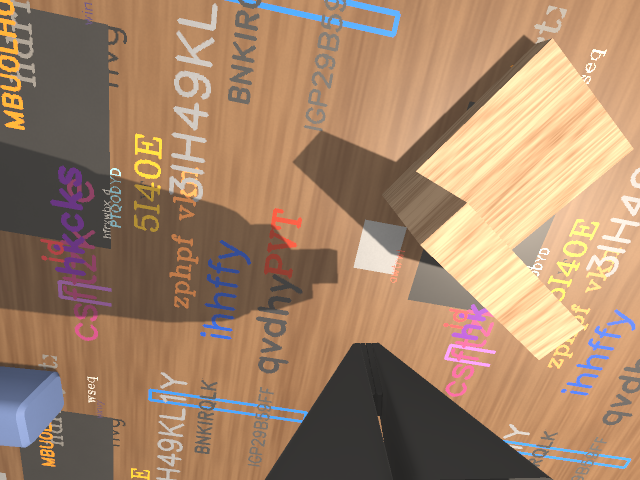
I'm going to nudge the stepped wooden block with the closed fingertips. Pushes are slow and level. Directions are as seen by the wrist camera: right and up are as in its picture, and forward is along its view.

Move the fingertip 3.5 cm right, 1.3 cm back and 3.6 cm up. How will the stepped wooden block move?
It slides along with almost no turn.
